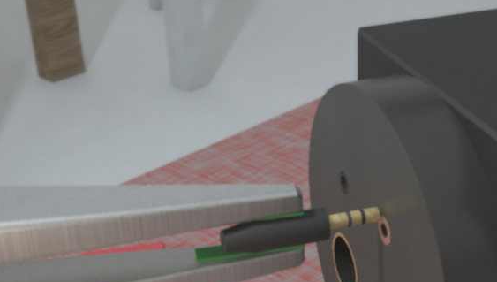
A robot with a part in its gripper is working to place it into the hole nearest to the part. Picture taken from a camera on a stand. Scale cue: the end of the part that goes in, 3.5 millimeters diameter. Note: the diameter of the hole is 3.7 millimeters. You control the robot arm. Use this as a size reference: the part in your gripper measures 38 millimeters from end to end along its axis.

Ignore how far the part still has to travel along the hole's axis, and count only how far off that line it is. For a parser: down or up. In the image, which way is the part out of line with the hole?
up
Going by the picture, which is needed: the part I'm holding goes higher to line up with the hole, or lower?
lower
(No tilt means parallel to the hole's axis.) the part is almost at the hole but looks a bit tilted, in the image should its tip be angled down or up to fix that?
its tip should be angled up.
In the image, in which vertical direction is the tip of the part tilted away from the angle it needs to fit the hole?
Down
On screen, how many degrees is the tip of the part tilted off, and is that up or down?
2°, down
